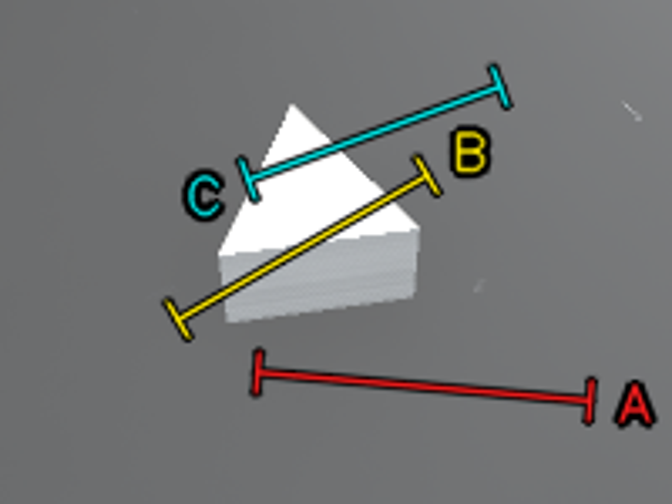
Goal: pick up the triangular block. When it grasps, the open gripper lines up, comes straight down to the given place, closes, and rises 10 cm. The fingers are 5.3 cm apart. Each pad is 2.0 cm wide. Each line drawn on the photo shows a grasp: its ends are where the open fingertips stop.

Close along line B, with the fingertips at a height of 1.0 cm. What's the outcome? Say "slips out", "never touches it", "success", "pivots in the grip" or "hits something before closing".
success
